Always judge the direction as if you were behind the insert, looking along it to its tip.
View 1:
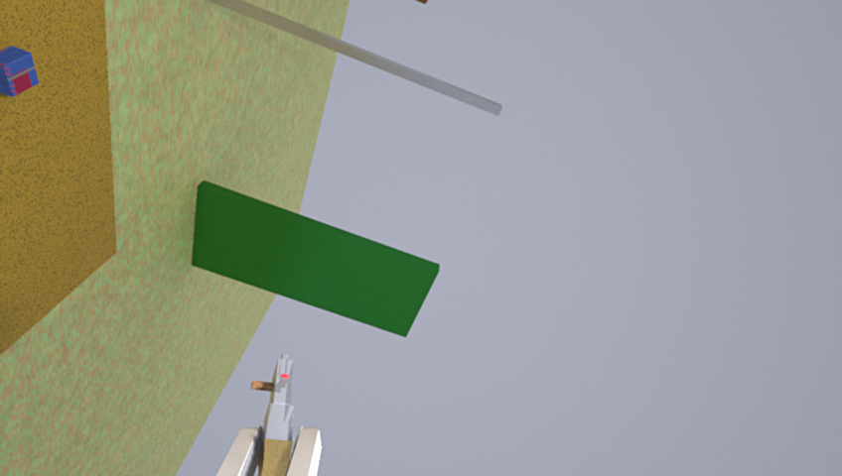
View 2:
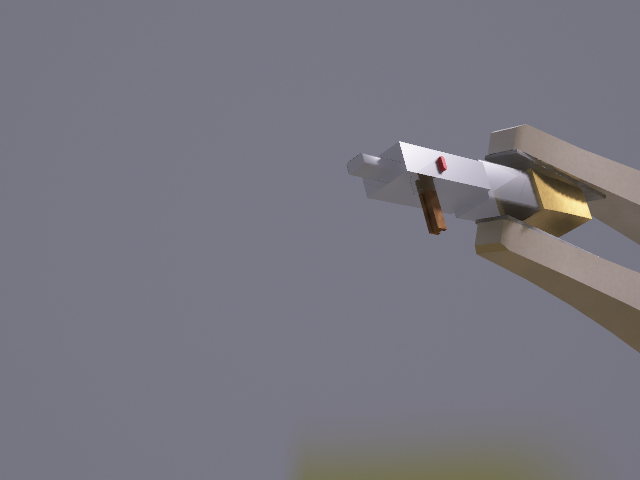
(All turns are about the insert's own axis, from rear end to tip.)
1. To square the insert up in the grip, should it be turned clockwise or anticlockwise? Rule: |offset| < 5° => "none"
anticlockwise
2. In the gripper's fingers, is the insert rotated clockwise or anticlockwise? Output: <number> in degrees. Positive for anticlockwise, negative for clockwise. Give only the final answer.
-21
